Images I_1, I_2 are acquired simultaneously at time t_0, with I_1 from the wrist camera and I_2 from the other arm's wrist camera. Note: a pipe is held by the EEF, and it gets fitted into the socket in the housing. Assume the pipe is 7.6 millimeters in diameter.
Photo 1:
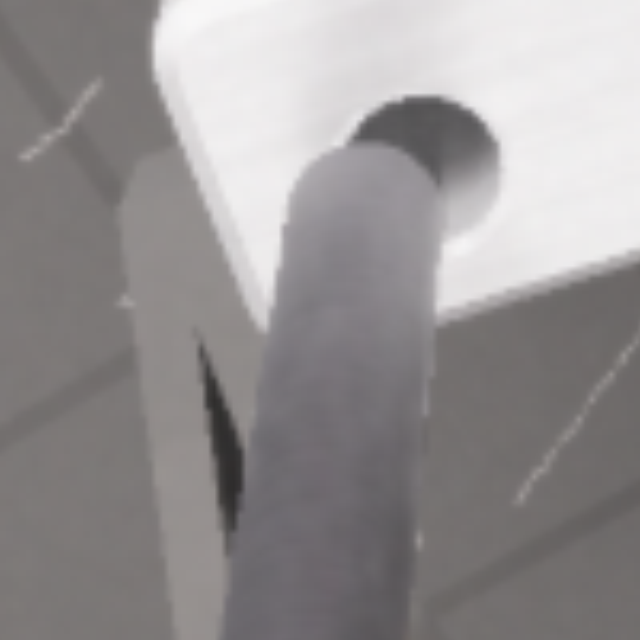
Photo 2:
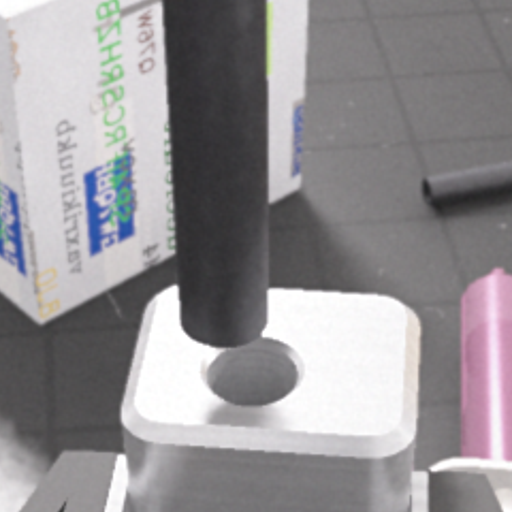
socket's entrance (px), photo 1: [421, 176]
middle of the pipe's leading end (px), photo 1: [364, 217]
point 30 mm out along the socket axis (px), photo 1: [400, 463]
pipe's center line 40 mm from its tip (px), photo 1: [316, 617]
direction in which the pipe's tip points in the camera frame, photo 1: [0.11, -0.58, 0.81]
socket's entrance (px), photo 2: [252, 369]
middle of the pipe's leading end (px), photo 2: [223, 319]
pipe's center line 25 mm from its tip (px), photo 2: [216, 56]
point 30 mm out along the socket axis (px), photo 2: [248, 64]
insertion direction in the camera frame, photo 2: [0.05, 0.73, 0.68]
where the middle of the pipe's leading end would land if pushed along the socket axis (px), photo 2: [225, 361]
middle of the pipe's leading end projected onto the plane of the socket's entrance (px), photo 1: [368, 176]
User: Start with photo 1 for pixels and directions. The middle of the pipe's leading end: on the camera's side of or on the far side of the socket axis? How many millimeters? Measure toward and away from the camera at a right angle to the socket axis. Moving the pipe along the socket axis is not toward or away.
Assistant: far side, 0.2 mm
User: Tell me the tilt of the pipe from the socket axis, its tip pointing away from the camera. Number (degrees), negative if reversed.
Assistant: 1
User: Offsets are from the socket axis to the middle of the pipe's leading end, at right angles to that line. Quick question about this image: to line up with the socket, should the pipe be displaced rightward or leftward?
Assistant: It should be displaced rightward.
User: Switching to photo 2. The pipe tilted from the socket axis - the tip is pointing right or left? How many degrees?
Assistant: 0 degrees
